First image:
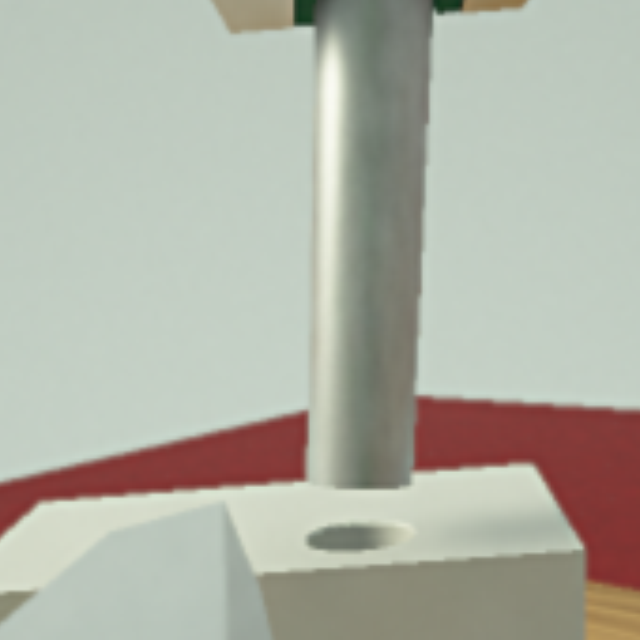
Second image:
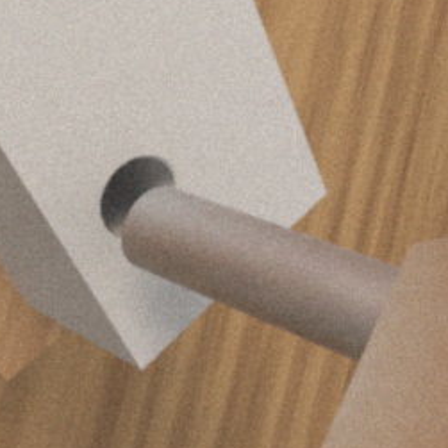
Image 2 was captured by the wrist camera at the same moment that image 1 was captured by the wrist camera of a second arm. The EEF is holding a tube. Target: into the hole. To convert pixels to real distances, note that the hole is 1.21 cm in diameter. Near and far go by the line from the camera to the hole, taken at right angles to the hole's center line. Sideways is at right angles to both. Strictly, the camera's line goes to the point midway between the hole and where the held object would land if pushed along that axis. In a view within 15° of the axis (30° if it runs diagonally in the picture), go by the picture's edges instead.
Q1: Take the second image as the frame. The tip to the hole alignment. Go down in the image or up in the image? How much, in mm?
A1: Up, 2.7 mm

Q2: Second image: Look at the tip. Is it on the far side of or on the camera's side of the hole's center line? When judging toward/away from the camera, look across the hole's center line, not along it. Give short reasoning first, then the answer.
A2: The second image: tip at (156, 226), hole at (141, 199)
The first image: tip at (359, 481), hole at (359, 535)
Let g be the gap along the axis, d the offset away from the second image's camera, and s the offset downward in the second image
s ≈ 2.7 mm
In the second image it looks 3.2 mm out along the axis: 0.61 g + 0.79 d - 0.01 s = 3.2
In the first image it looks 5.8 mm out along the axis: 0.97 g + 0.13 d - 0.22 s = 5.8
Solving: g = 6.7 mm, d = -1.1 mm
Answer: Camera's side

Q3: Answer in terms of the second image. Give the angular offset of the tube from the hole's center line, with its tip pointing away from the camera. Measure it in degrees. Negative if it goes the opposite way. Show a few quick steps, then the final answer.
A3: If it were straight, the tube would be seen about 39° from end-on
It's seen about 46° from end-on
Its back end leans 46 - 39 = 7° away from the camera, so its tip points towards the camera
Answer: -7
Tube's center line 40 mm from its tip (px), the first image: (372, 75)
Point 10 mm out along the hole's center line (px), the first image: (352, 447)
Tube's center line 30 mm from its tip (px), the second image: (332, 296)
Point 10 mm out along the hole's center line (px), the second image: (185, 216)
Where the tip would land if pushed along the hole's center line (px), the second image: (127, 215)
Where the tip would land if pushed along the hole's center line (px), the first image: (364, 541)

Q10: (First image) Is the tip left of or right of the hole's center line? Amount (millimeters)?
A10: Right, 0.5 mm
